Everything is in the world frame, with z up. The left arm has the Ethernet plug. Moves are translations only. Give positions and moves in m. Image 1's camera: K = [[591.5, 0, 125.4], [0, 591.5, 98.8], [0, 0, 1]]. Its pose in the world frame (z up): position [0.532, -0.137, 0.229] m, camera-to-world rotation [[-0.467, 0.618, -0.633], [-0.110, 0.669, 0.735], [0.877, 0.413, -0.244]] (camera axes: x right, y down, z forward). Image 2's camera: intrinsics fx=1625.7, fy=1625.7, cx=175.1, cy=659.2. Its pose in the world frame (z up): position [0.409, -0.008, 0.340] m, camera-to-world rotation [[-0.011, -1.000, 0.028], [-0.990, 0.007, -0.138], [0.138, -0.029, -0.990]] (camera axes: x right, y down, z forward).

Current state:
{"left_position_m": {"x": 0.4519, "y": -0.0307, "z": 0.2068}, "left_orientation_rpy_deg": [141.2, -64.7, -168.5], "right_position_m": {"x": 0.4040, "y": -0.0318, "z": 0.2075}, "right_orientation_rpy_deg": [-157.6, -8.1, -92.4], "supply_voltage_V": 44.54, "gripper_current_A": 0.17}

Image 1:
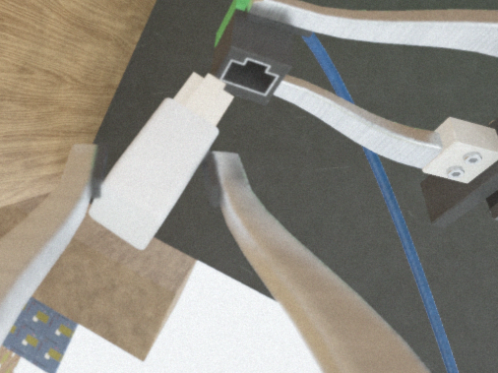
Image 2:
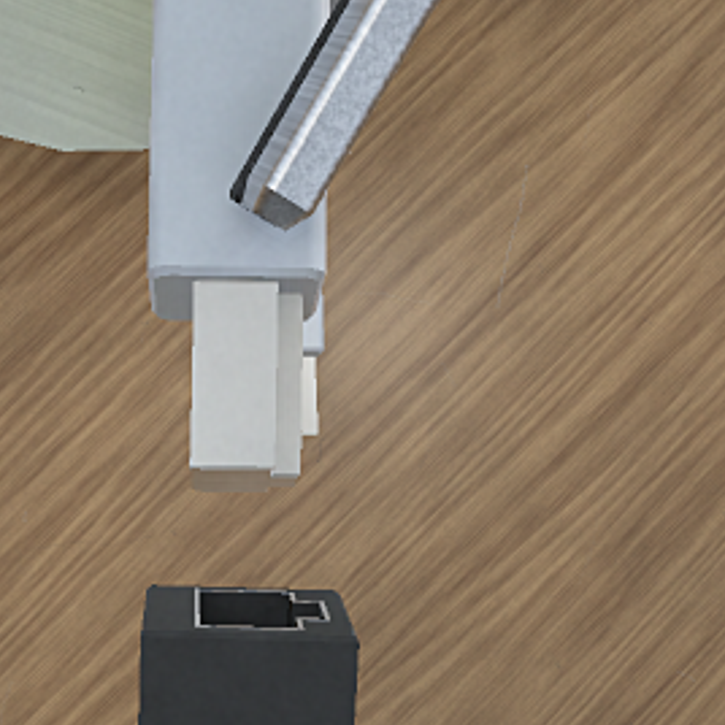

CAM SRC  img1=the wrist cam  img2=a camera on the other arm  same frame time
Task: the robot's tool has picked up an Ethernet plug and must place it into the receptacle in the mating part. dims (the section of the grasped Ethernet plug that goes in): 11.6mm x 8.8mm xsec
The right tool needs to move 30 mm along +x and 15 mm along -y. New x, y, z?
{"x": 0.4340, "y": -0.0468, "z": 0.2075}
